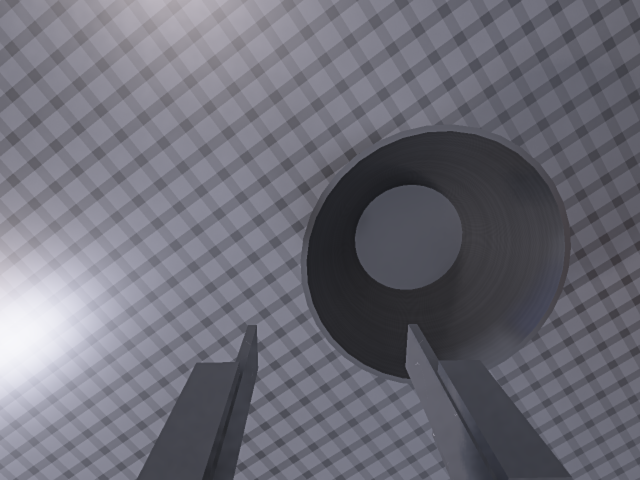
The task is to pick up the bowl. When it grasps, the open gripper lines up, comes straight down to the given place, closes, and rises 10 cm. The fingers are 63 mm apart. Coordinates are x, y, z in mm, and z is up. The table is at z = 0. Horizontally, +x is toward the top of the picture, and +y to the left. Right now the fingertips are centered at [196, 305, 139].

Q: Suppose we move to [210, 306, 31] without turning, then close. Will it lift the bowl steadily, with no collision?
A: No

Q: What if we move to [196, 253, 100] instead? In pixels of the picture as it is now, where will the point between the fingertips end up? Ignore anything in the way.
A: [427, 306]

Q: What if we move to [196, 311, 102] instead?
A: [316, 310]

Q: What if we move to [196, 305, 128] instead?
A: [331, 333]

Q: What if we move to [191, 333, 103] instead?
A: [273, 320]
